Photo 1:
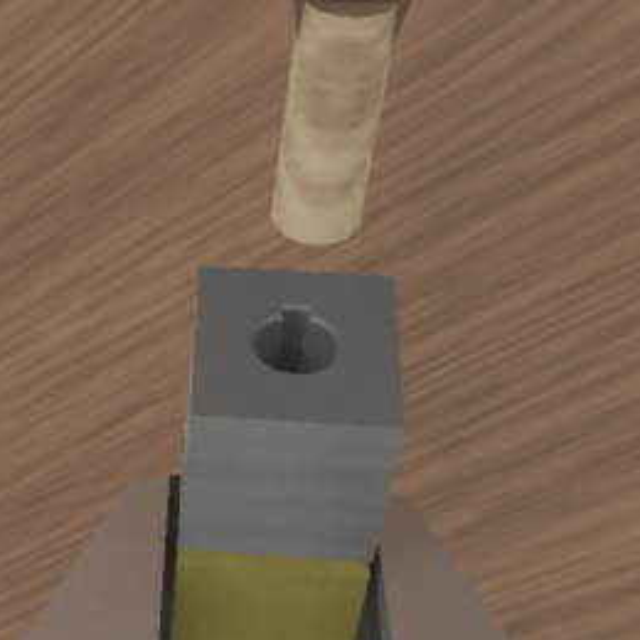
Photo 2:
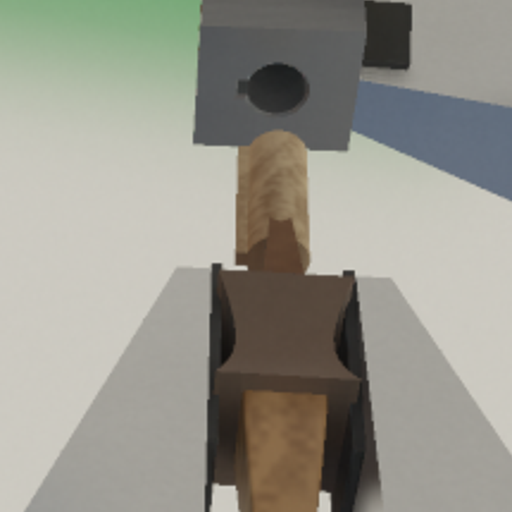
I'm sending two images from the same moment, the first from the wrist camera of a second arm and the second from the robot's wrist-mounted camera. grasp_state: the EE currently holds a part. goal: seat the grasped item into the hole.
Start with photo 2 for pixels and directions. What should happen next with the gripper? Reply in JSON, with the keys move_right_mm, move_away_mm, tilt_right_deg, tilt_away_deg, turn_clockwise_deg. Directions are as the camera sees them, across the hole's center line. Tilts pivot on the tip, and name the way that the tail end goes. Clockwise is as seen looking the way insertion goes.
{"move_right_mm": 0.0, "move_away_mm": 0.0, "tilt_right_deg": 0, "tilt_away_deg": 0, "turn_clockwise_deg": 0}
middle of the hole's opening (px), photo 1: (296, 342)
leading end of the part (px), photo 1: (315, 219)
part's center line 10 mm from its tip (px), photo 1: (337, 74)
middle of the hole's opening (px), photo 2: (276, 90)
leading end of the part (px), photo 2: (276, 153)
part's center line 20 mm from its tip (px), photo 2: (278, 300)
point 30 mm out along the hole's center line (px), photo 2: (278, 300)
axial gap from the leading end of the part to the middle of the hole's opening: 10.0 mm
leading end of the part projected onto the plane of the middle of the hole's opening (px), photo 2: (276, 90)
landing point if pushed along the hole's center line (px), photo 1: (296, 342)
